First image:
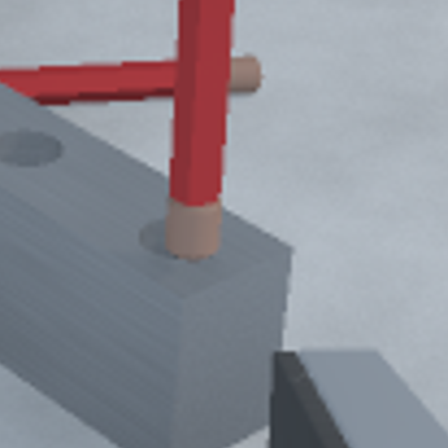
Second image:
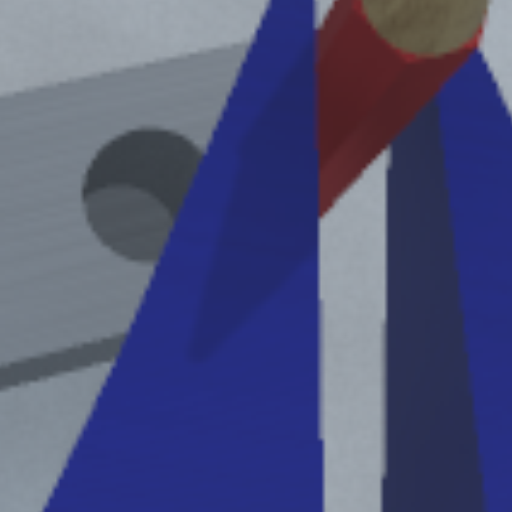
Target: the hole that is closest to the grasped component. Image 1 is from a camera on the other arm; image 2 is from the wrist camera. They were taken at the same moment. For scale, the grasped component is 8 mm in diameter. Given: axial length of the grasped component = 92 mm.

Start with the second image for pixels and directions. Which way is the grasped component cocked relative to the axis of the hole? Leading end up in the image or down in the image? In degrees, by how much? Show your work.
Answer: Leading end at [254, 225]
50 mm back along its center line: [348, 96]
If it were straight, that would be at [379, 103]
The difference has a component of 5.3 px up in the image
At about 15.27 px/mm, that's 5.3 / 15.27 = 0.3 mm
Its upper end leans asin(0.3 / 50) = 0° that way
Final answer: 0°
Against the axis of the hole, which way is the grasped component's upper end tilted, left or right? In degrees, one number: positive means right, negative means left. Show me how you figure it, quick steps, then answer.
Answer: Leading end at [254, 225]
50 mm back along its center line: [348, 96]
If it were straight, that would be at [379, 103]
The difference has a component of 31.3 px left
At about 15.27 px/mm, that's 31.3 / 15.27 = 2.0 mm
Its upper end leans asin(2.0 / 50) = 2° that way, so its leading end points right
Final answer: -2
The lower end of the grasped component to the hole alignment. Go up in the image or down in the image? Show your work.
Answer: Leading end at [254, 225], hole at [151, 194]
Gap along the axis ≈ 3.5 mm
Pushed straight in, it lands at [247, 231]
Its miss has a component of 33.1 px down in the image
Scale that way ≈ 11.01 px/mm
Offset = 33.1 / 11.01 = 3.0 mm
Final answer: up
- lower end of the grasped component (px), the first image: [191, 250]
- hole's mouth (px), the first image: [178, 238]
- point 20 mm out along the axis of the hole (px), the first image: [188, 119]
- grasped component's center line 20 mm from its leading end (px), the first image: [199, 125]
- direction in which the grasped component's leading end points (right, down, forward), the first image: [0.00, 0.92, 0.39]
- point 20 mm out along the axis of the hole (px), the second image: [178, 152]
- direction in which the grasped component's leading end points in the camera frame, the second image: [-0.17, 0.30, 0.94]
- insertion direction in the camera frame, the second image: [-0.21, 0.29, 0.93]
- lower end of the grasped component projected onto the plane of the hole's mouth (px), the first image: [189, 271]
